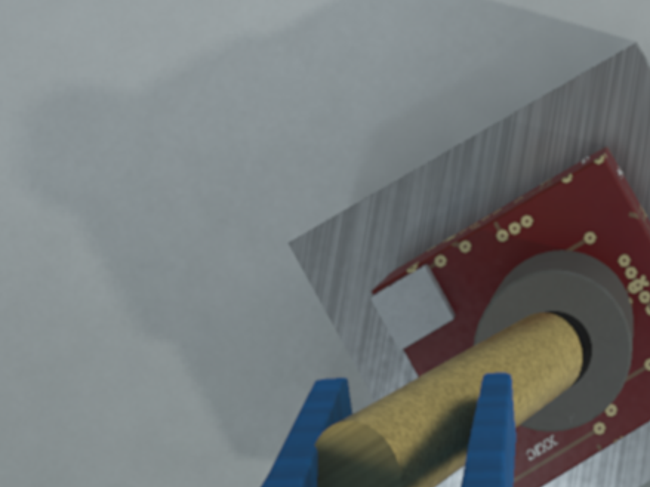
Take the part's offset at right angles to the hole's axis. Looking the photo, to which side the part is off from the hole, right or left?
Left

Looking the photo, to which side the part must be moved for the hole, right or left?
Right

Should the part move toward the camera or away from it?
away

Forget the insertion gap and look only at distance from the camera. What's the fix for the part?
Move it away from the camera.

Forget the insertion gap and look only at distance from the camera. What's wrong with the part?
Too close to the camera.

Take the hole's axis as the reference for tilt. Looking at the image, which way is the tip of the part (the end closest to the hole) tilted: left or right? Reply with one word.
right

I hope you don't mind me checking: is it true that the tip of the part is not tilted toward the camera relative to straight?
No

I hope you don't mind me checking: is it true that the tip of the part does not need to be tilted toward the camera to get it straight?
Yes
